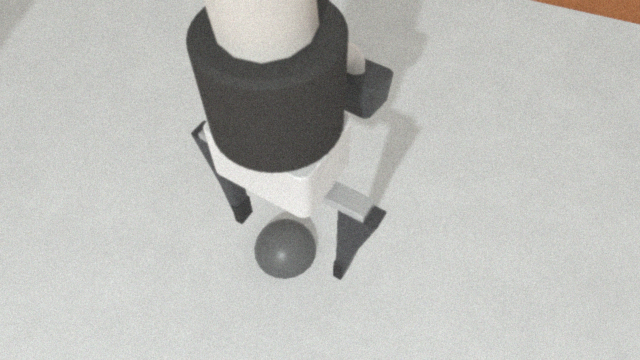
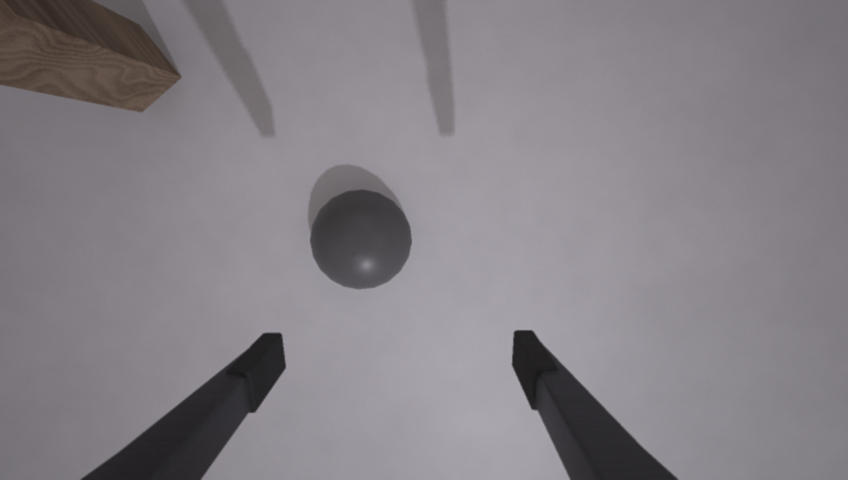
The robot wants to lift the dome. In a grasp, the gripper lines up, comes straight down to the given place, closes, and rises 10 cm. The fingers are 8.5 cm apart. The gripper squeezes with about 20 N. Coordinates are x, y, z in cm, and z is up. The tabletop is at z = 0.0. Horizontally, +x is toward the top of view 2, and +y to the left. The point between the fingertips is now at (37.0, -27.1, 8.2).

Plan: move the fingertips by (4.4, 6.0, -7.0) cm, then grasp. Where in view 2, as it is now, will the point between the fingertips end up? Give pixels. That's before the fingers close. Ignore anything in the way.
(298, 209)

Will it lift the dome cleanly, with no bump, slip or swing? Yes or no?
No
